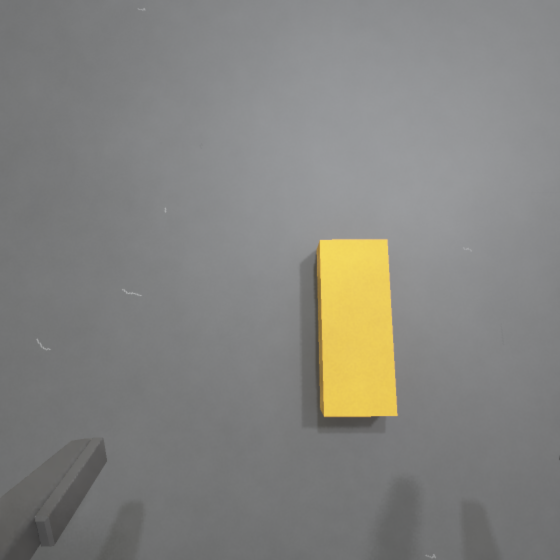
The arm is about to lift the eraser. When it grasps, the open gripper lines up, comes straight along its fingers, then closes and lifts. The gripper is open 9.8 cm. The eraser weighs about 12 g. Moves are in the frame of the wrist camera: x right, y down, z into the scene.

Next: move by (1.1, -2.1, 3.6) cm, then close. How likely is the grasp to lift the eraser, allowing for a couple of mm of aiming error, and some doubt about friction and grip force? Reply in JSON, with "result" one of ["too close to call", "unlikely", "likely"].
{"result": "too close to call"}
